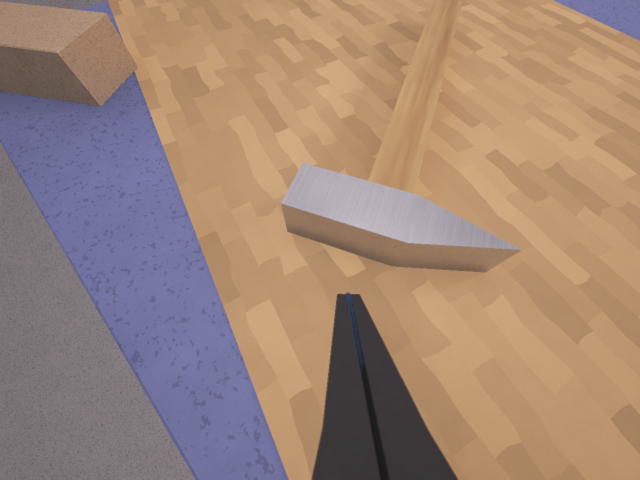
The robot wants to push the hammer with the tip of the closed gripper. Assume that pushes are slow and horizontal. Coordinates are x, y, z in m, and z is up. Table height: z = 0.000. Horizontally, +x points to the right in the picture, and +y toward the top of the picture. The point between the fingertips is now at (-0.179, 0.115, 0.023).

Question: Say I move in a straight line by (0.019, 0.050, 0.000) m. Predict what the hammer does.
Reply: It slides along with almost no turn.
